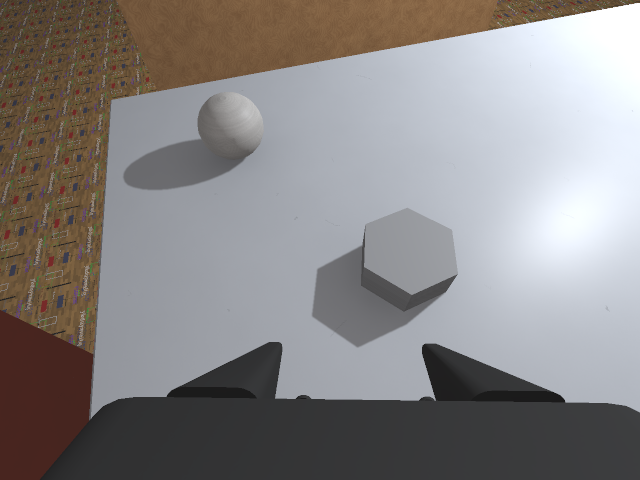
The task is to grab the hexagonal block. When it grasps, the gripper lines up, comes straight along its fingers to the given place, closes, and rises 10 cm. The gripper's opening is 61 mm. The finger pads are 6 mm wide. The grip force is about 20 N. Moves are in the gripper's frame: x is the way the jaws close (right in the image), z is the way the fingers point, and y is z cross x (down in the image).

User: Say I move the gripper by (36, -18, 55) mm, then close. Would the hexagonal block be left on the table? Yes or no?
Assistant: No
